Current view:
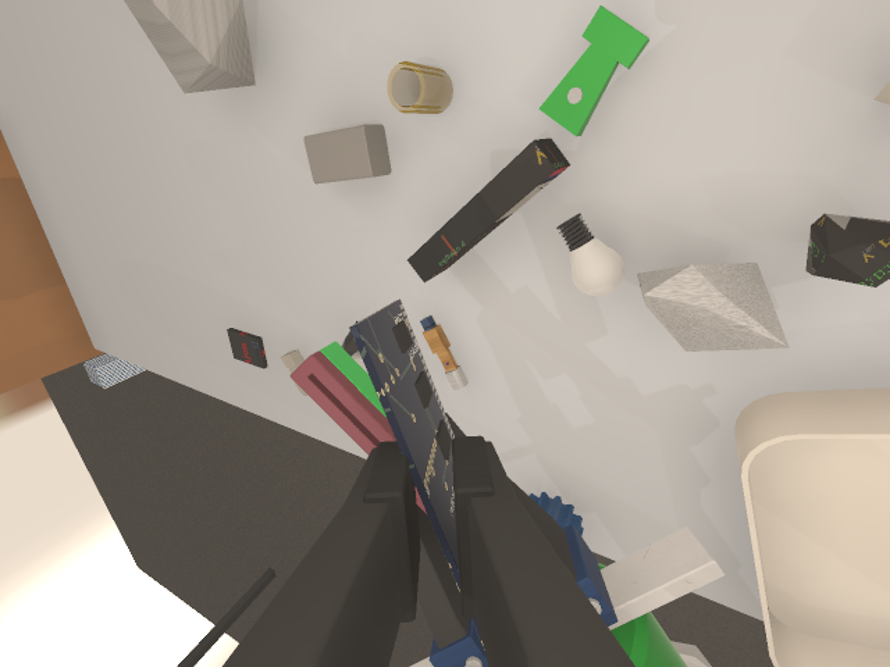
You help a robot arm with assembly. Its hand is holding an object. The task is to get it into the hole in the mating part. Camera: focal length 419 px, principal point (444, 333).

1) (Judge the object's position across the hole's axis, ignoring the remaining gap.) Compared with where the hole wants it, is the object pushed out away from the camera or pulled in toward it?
Pulled in
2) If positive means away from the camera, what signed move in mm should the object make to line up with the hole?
+20 mm
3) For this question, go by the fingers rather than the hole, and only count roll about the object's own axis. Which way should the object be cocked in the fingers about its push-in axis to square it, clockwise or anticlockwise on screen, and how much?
clockwise, 17.1°
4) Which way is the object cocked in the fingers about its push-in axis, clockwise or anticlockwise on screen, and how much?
anticlockwise, 17.1°
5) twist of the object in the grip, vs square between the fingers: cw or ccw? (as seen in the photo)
ccw
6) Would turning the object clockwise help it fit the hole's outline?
No.
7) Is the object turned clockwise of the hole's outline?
Yes.
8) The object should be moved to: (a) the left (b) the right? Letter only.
a
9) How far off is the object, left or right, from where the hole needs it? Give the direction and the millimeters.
12 mm right
